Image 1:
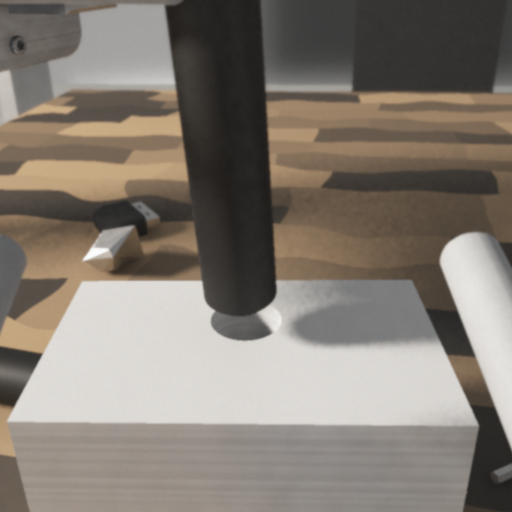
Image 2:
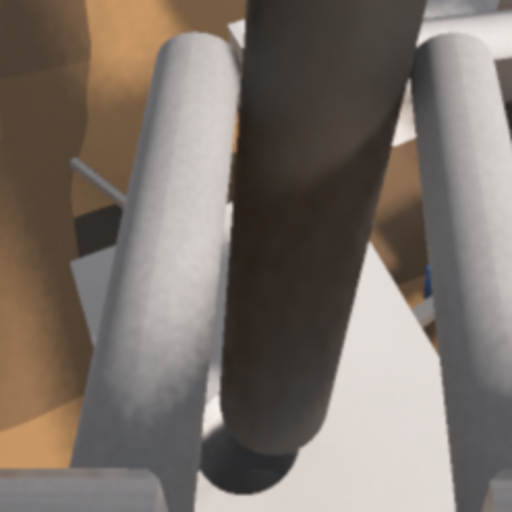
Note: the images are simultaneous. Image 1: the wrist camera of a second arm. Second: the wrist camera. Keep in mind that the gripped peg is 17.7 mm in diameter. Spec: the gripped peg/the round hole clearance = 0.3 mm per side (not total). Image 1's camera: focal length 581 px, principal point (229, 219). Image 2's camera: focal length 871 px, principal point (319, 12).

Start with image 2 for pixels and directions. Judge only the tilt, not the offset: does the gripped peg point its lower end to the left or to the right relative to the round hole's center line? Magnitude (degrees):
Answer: Left, 6.4°

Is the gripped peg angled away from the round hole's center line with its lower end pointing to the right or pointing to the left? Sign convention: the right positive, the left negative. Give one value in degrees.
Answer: -6.4

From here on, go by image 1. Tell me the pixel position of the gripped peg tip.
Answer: (240, 298)

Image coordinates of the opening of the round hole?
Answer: (245, 319)

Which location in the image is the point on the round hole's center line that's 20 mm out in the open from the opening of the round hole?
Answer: (243, 250)

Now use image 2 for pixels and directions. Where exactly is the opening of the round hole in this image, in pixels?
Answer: (247, 437)

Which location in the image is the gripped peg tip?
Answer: (273, 403)

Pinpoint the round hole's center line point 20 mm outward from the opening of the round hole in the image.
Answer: (239, 378)

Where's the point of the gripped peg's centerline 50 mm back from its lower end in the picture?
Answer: (302, 213)

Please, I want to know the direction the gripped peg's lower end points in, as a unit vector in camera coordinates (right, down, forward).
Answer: [-0.11, 0.76, 0.64]

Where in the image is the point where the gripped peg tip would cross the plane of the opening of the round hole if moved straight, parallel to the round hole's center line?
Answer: (275, 430)

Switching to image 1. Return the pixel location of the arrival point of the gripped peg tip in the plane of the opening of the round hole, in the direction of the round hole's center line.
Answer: (241, 330)

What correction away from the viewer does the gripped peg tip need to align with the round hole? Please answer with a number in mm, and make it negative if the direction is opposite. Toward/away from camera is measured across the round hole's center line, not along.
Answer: 4.7

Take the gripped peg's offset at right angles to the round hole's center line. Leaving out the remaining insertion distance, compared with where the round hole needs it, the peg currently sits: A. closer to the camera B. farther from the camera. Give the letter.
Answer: A
